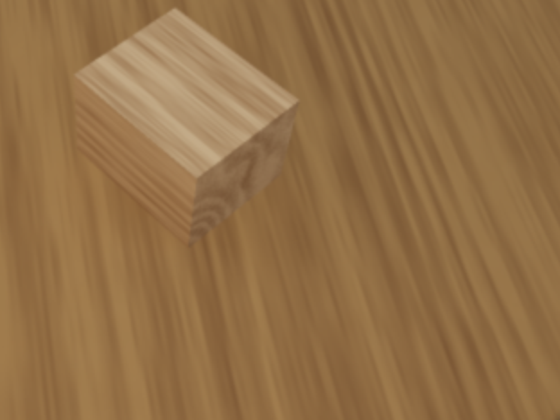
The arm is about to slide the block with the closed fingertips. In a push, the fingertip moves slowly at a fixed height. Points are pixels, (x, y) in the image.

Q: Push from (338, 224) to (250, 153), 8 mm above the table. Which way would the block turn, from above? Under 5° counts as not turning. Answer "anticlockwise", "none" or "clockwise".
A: anticlockwise
